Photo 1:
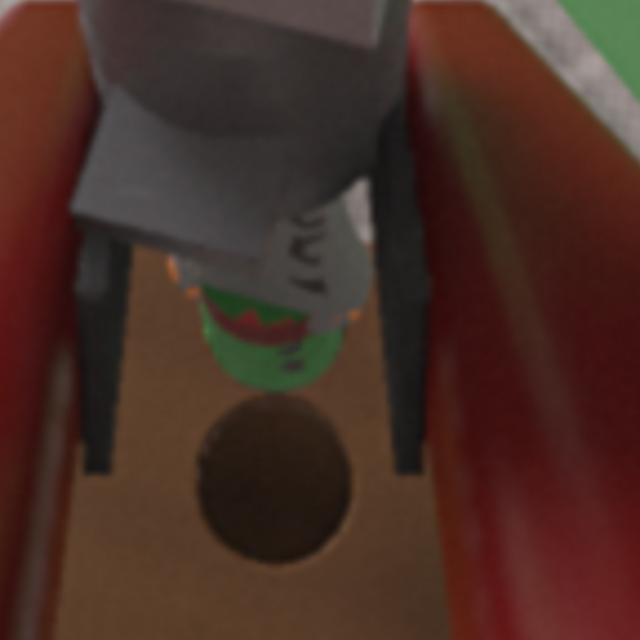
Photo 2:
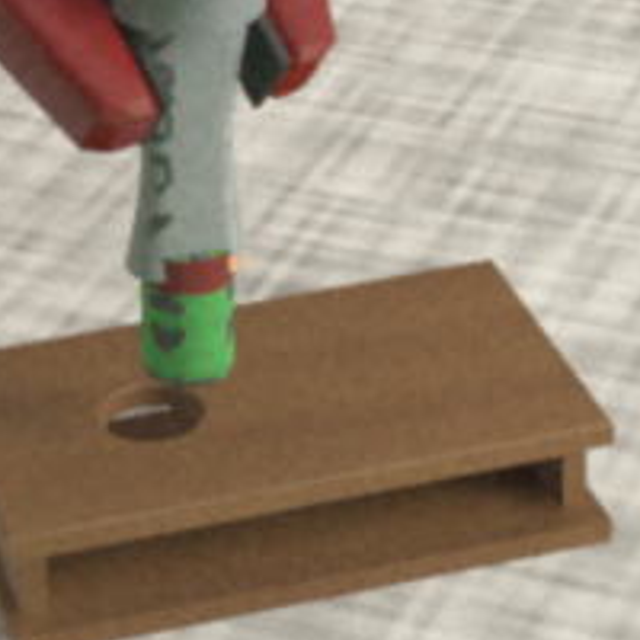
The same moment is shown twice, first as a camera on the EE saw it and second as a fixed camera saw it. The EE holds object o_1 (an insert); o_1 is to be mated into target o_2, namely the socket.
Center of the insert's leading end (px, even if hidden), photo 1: (275, 321)
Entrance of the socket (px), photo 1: (275, 479)
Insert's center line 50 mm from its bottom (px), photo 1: (251, 54)
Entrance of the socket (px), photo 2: (151, 411)
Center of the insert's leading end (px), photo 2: (187, 364)
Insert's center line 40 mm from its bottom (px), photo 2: (187, 60)
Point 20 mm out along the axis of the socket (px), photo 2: (144, 270)
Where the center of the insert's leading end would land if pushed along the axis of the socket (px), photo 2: (191, 445)
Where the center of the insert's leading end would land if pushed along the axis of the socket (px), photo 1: (274, 362)
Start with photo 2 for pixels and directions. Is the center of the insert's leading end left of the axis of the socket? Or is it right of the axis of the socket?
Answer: Right
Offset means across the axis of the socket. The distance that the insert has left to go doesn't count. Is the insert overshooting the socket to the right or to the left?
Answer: right
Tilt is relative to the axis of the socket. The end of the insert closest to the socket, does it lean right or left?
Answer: It leans left.
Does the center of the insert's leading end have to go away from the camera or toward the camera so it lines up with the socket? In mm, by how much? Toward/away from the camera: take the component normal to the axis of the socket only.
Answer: Away, 7.8 mm
